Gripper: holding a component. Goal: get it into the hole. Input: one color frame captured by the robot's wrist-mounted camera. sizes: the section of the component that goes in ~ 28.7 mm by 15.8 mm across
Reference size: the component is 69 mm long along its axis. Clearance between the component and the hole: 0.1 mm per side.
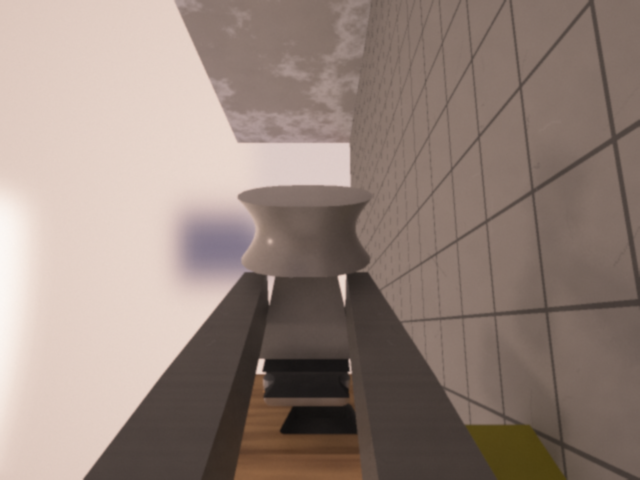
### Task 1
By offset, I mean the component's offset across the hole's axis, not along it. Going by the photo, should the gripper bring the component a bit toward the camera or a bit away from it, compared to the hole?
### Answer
A bit toward the camera, 2.1 mm.
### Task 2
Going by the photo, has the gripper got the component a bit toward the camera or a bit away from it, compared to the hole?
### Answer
A bit away from the camera, 2.1 mm.
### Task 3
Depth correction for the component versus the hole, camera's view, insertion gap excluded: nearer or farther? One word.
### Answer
nearer
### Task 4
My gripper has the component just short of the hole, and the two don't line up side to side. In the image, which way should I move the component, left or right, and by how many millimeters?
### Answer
Right, 5.1 mm
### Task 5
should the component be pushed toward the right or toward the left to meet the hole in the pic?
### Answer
toward the right
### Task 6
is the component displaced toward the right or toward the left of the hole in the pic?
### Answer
toward the left
